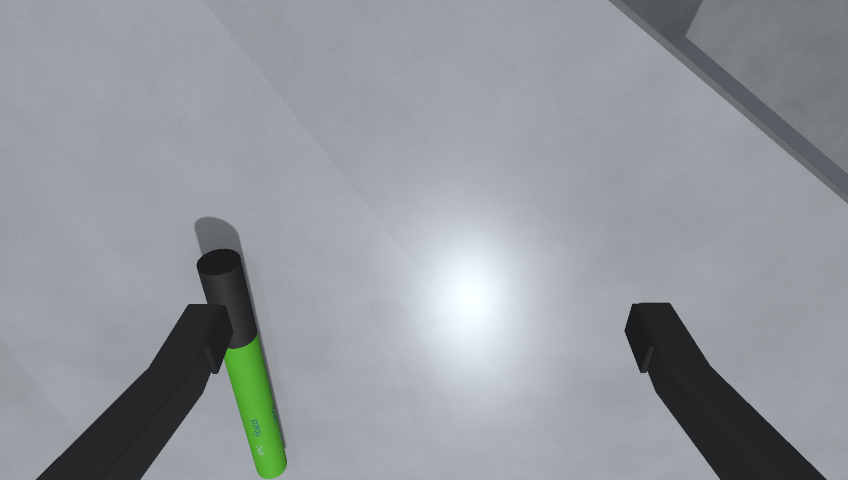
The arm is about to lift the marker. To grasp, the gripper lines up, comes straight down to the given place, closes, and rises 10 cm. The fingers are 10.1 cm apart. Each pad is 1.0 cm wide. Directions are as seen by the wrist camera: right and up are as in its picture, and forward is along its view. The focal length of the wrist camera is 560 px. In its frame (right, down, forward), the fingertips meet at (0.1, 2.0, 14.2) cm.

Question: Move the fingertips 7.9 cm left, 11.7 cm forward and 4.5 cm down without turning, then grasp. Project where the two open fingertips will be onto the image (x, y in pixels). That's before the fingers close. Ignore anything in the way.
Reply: (147, 380) and (365, 380)

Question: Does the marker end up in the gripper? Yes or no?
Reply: Yes

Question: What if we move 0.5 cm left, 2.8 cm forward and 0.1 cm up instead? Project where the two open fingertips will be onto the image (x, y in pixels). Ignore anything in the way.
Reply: (244, 301) and (576, 300)

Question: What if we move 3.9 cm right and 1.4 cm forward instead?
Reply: (386, 310) and (748, 309)
